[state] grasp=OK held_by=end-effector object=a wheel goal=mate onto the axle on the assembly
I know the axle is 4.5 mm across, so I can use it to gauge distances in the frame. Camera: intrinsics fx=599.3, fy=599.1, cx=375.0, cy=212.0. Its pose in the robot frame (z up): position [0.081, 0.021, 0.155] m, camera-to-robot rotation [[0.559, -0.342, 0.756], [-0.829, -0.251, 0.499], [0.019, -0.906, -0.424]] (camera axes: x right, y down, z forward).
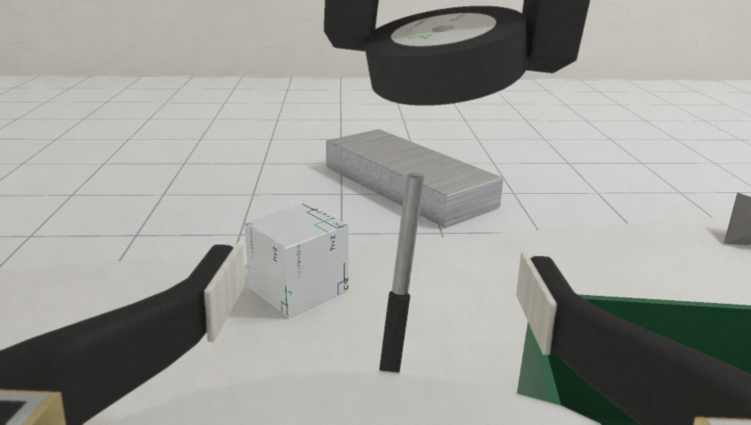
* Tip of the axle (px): (415, 174)
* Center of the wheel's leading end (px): (448, 76)
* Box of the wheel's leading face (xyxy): [372, 50, 527, 107]
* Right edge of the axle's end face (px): (422, 175)
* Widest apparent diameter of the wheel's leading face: 157 px
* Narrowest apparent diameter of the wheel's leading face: 53 px
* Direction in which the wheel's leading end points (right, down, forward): [0.17, 0.84, 0.52]
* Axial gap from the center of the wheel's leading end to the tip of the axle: 24.2 mm
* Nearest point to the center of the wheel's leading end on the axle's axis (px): (429, 73)
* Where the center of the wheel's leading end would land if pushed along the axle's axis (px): (433, 176)
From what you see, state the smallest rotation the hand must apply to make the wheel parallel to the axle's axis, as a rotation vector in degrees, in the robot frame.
[5, 21, -1]
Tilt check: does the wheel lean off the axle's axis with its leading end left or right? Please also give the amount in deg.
Right, 14°
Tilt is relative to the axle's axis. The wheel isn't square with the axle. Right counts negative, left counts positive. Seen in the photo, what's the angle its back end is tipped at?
14°
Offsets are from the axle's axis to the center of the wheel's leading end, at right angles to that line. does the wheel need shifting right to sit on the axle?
no
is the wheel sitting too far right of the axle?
yes
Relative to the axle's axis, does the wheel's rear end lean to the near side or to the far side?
Near side
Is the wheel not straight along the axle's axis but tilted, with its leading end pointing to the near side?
No
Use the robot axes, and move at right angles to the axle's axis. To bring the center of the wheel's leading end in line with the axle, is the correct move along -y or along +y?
+y
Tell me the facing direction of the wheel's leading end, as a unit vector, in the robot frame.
[0.20, -0.09, -0.98]
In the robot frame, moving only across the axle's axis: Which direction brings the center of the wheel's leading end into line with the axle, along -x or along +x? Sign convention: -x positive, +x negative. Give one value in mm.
2.1
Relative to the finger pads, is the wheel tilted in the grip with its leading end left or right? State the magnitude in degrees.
Right, 15°
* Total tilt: 21°
